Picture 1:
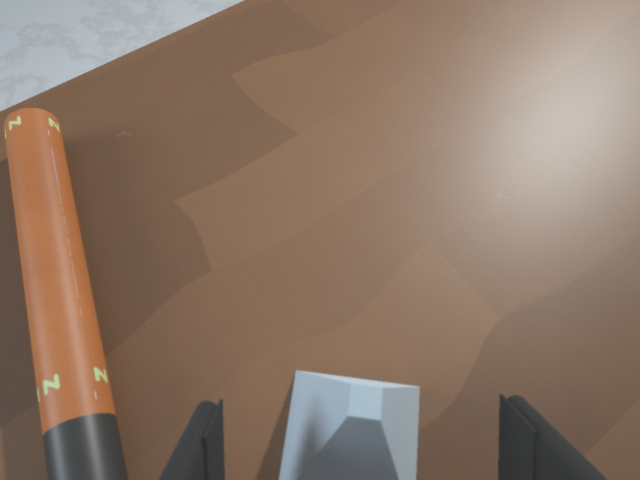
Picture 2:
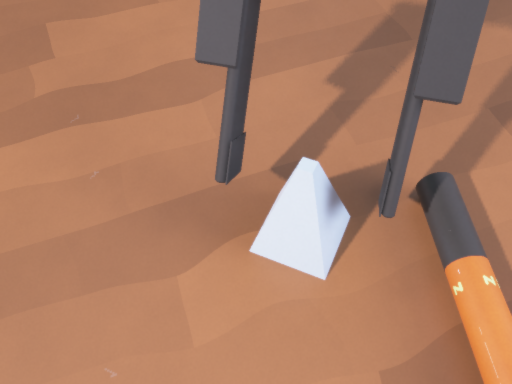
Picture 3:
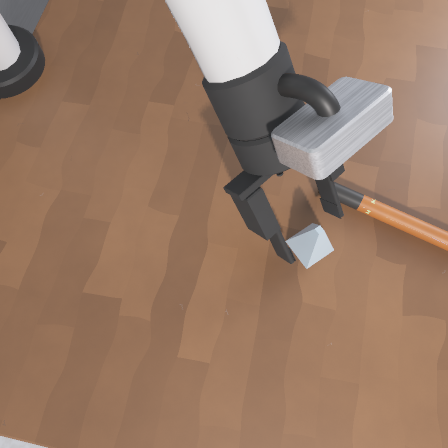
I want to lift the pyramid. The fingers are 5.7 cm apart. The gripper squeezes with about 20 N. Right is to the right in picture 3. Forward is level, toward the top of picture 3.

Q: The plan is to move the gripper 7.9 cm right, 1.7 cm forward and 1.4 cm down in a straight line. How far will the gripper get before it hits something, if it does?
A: About 2.1 cm
